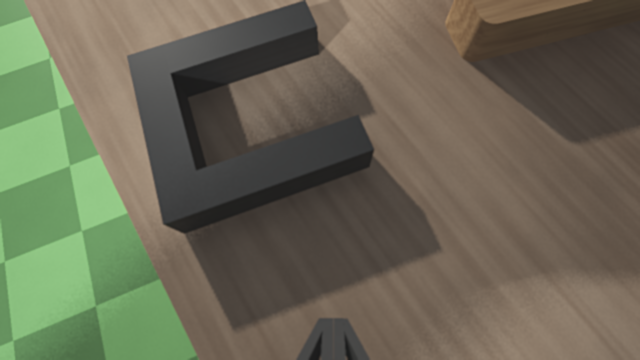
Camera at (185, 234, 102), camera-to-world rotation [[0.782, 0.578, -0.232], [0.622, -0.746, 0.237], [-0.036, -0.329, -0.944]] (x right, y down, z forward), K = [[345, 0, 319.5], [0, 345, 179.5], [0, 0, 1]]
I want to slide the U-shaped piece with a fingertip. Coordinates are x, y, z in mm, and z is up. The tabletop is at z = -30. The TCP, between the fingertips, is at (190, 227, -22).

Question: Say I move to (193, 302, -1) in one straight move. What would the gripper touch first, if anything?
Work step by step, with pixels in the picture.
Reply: Path of the gripper's tip: (333, 326) to (481, 143)
Height above the table: 8 mm to 29 mm
Nothing is in the way.
Answer: Nothing
